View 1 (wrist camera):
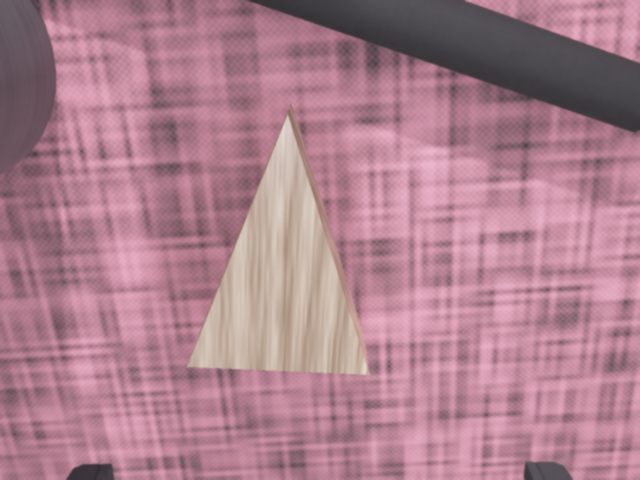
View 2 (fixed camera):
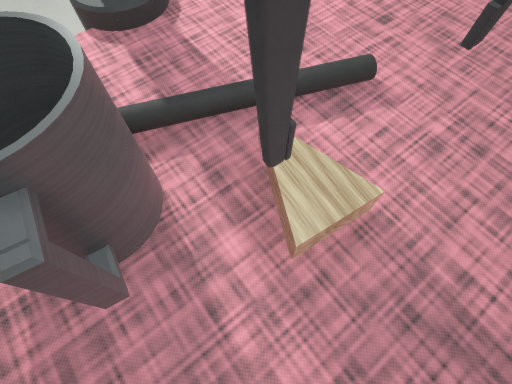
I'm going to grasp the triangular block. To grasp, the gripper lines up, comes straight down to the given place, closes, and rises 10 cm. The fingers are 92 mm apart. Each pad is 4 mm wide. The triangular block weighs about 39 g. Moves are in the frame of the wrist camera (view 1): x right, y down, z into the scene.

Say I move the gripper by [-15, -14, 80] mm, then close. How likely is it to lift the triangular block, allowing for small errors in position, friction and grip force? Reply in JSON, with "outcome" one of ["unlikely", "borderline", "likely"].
{"outcome": "borderline"}

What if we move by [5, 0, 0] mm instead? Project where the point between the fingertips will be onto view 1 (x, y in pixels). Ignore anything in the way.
[339, 469]

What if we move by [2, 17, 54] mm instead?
[326, 458]

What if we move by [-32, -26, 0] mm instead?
[174, 354]

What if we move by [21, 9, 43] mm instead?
[390, 446]

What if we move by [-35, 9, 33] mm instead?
[193, 458]
